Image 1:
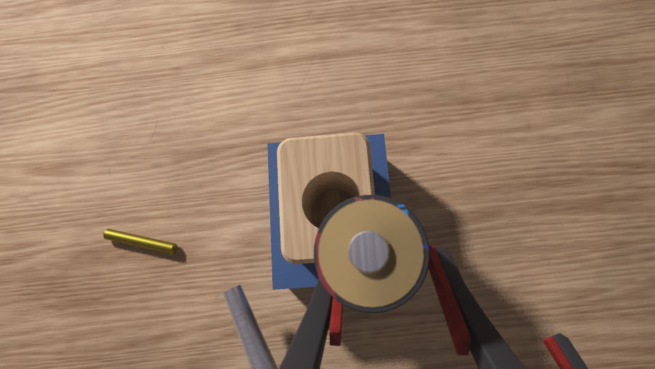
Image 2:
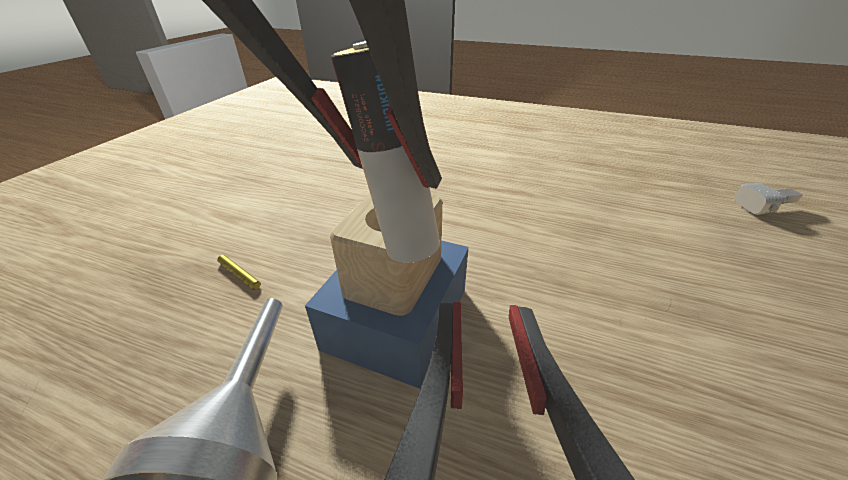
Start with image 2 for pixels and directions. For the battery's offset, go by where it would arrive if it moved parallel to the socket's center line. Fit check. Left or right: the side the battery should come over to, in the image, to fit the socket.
Left
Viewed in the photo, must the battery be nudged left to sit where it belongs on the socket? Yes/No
Yes
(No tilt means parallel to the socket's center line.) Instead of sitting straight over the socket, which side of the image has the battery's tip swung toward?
Right
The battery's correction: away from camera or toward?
Away from the camera.
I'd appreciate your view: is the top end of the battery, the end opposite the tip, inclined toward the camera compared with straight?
No
